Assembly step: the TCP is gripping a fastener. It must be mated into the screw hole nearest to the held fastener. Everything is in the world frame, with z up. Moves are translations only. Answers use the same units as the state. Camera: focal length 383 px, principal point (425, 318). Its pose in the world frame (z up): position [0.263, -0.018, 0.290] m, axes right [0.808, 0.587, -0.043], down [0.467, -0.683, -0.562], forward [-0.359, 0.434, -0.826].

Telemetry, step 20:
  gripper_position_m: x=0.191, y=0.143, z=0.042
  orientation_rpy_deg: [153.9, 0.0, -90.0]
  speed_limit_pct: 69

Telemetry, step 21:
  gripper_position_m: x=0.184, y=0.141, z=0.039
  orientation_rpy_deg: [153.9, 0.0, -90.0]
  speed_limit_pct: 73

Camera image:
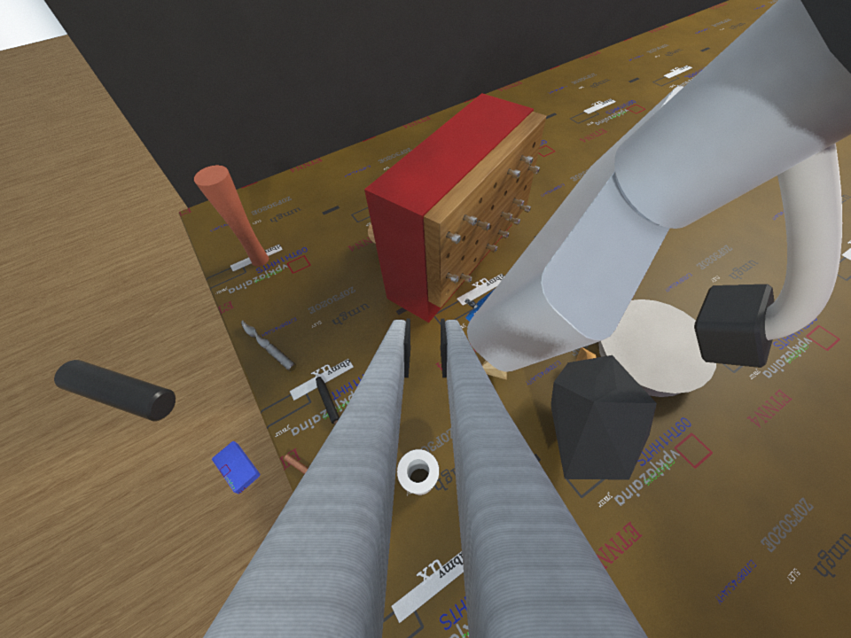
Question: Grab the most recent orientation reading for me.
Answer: [153.9, 0.0, -90.0]

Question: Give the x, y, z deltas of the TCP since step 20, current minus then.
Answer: x=-0.007, y=-0.002, z=-0.003
